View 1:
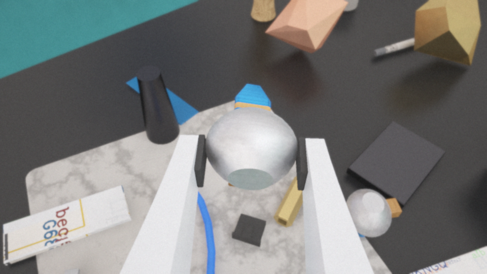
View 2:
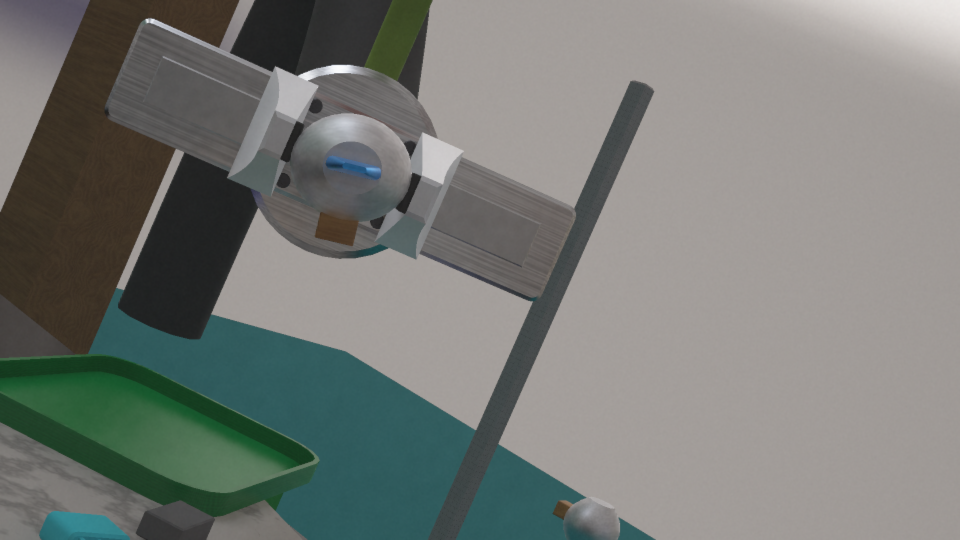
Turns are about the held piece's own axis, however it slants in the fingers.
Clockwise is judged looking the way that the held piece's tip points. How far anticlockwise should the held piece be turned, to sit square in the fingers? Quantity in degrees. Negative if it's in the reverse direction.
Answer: +9.9

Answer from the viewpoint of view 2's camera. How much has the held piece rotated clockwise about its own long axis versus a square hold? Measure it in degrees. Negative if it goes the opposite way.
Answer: -9.9

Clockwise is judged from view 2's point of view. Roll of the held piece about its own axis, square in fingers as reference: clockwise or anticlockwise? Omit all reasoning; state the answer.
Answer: Anticlockwise
